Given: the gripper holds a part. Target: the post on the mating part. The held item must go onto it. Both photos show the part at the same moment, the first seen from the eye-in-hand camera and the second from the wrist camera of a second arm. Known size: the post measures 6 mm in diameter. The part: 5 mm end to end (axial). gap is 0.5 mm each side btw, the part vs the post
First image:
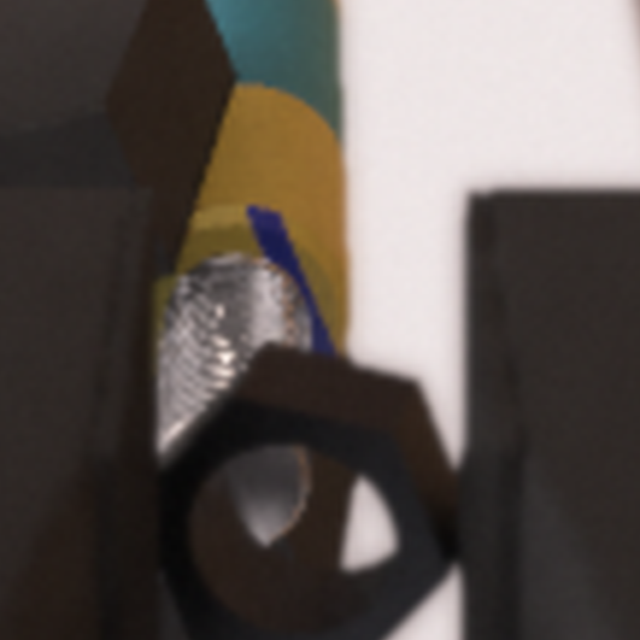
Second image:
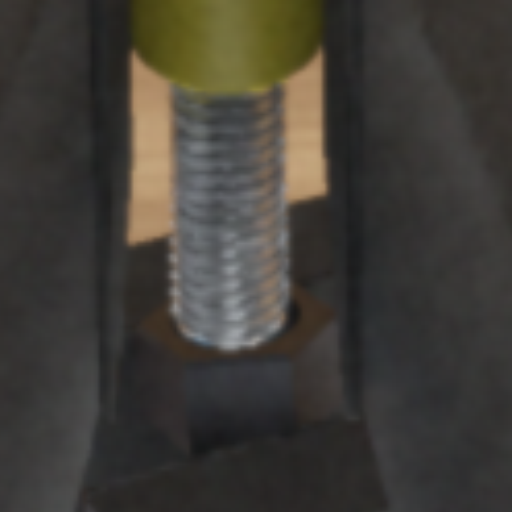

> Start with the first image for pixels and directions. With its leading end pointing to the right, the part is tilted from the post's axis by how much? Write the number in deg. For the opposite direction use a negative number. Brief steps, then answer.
Leading end at (324, 477)
10 mm back along its center line: (256, 608)
If it were straight, that would be at (325, 608)
The difference has a component of 68.7 px to the left
At about 31.05 px/mm, that's 68.7 / 31.05 = 2.2 mm
Its tail end leans asin(2.2 / 10) = 13° that way, so its leading end points to the right
Answer: 13

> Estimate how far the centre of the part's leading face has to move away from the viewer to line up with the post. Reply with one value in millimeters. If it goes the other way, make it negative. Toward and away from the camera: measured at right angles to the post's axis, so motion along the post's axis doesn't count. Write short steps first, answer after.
The first image: leading end at (324, 477), post at (228, 482)
The second image: leading end at (236, 316), post at (229, 312)
Let g be the gap along the axis, d the offset away from the first image's camera, and s the offset to the right in the first image
s ≈ 3.4 mm
In the first image it looks -0.3 mm out along the axis: 0.42 g + 0.91 d - 0.03 s = -0.3
In the second image it looks 0.2 mm out along the axis: 0.79 g + 0.23 d - 0.57 s = 0.2
Solving: g = 3.2 mm, d = -1.7 mm
Answer: 1.7

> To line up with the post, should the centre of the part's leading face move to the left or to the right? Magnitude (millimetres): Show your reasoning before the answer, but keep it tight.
Leading end at (324, 477), post at (228, 482)
Gap along the axis ≈ 3.3 mm
Pushed straight on, it lands at (323, 439)
Its miss has a component of 94.2 px to the right
Scale that way ≈ 27.81 px/mm
Offset = 94.2 / 27.81 = 3.4 mm
Answer: 3.4 mm left
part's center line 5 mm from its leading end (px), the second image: (243, 404)
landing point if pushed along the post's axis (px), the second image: (235, 265)
